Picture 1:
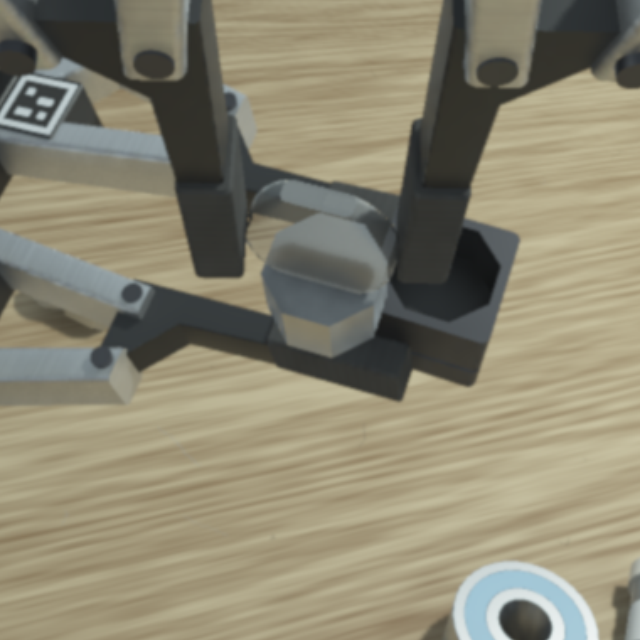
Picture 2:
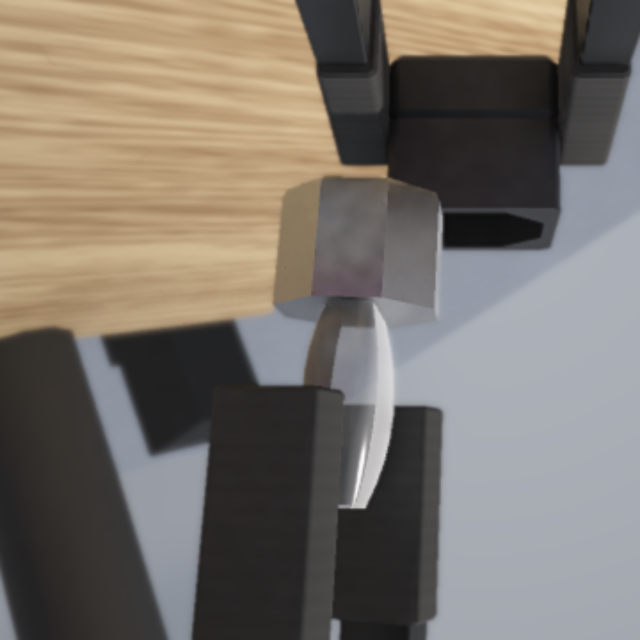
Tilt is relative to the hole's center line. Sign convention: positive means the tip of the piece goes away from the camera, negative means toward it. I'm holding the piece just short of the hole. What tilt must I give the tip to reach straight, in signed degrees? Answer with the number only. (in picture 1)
-2

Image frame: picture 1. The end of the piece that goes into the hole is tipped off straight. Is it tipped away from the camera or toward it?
away

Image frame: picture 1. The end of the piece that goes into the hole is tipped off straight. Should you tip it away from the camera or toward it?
toward

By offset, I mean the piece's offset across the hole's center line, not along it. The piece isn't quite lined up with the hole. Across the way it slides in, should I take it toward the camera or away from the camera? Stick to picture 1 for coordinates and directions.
away

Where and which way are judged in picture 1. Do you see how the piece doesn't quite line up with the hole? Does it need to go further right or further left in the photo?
It needs to go further right.
